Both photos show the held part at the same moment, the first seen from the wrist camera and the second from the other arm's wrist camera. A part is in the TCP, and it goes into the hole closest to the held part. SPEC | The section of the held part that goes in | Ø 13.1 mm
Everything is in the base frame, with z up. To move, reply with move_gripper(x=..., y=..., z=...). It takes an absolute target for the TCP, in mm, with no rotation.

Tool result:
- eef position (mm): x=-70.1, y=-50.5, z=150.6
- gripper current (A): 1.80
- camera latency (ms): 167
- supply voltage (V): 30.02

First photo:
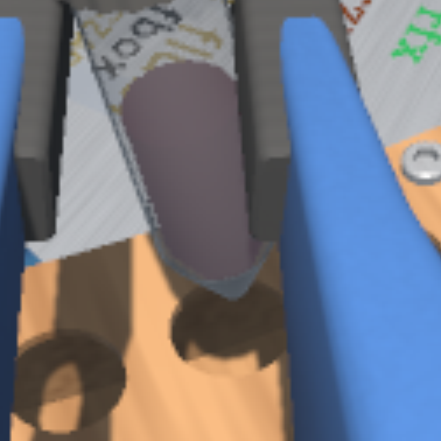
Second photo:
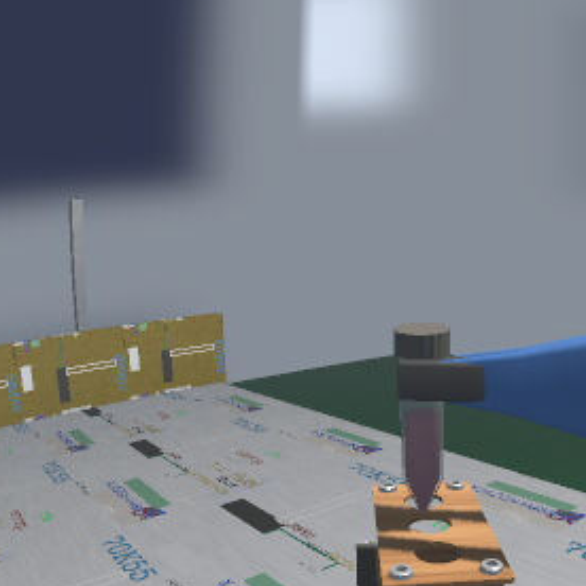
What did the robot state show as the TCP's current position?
x=-70.1, y=-50.5, z=150.6
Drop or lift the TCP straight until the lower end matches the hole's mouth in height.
move_gripper(x=-70.1, y=-50.5, z=145.9)
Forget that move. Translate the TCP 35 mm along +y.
move_gripper(x=-70.1, y=-15.5, z=150.6)
